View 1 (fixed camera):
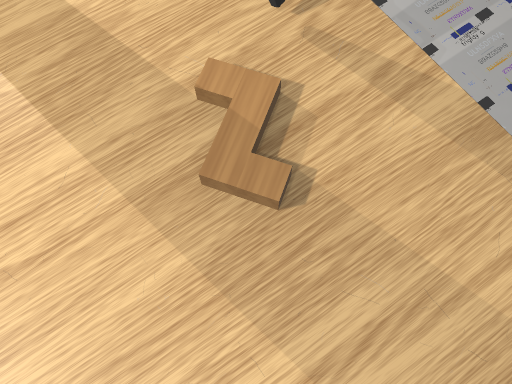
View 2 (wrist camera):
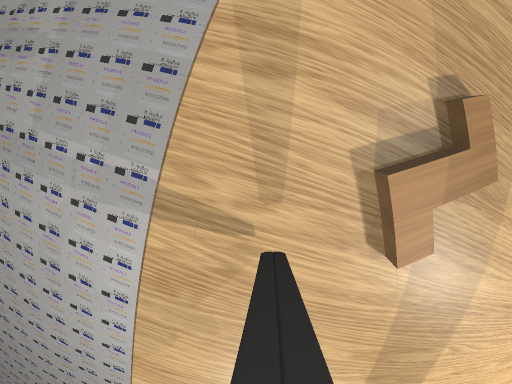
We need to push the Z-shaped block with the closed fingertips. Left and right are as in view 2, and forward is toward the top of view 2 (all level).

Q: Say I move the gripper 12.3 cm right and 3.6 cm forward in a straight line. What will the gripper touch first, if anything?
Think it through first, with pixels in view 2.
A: Path of the gripper's tip: (272, 254) to (471, 186)
Height above the table: 1.4 cm to 1.4 cm
After 6.0 cm, a finger hits the Z-shaped block at (393, 220).
Answer: The Z-shaped block
